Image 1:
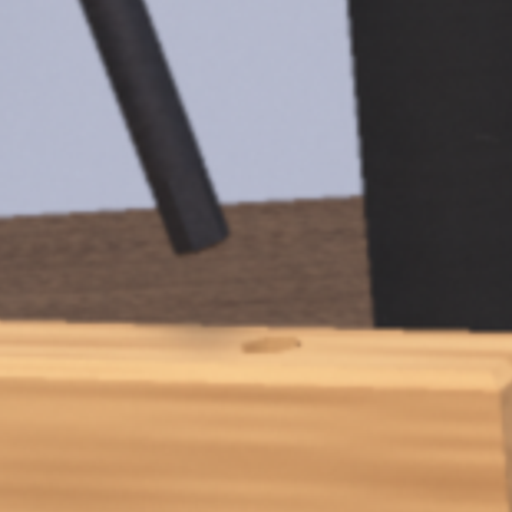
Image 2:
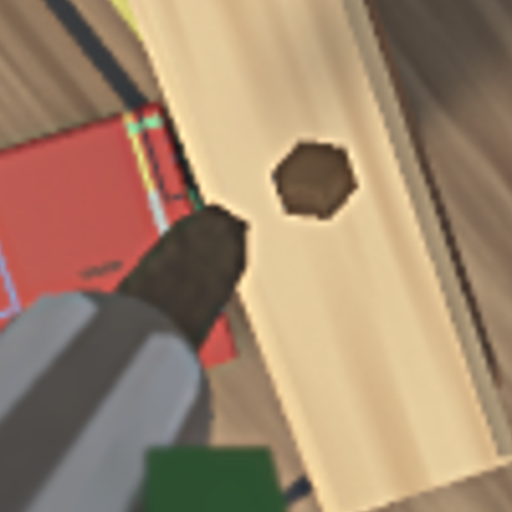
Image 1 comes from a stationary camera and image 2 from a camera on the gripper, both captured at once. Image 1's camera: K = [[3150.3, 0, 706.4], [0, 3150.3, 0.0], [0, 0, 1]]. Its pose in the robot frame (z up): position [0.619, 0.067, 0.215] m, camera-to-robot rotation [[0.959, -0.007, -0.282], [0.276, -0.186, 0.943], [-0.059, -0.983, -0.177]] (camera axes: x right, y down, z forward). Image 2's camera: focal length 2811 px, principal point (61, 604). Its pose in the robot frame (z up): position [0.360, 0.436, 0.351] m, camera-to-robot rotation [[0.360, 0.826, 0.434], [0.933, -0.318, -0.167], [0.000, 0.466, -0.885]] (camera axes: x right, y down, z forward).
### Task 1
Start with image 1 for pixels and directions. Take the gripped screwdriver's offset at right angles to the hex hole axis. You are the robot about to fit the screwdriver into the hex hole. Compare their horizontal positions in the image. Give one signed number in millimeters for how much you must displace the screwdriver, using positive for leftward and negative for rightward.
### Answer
-7 mm
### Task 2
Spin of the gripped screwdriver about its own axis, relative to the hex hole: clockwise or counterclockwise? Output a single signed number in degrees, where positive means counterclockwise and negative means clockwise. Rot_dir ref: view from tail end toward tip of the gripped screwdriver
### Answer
-21
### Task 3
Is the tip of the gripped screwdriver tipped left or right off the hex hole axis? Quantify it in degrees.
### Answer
Right, 15°
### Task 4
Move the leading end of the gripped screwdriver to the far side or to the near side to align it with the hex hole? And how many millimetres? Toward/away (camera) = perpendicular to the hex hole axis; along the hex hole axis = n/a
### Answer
Far side, 7 mm
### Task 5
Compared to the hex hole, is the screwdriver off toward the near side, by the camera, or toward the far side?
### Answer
Toward the near side, 7 mm.
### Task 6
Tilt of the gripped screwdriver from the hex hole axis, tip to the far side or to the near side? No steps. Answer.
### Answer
Near side
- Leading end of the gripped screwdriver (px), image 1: (204, 247)
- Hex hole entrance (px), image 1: (270, 345)
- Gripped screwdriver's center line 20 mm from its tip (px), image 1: (148, 98)
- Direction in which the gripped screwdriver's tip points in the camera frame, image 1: [0.33, 0.94, 0.13]
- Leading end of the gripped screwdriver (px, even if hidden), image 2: (211, 243)
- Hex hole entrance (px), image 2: (314, 180)
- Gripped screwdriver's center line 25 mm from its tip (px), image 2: (186, 279)
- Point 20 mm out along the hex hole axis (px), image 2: (333, 257)
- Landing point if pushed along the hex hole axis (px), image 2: (203, 184)
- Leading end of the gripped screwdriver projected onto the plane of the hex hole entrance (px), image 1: (214, 366)
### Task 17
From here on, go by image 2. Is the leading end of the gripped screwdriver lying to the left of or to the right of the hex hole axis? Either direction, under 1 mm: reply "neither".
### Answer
Left
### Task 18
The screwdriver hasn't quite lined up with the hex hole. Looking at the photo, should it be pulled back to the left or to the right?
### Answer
It should be pulled back to the right.
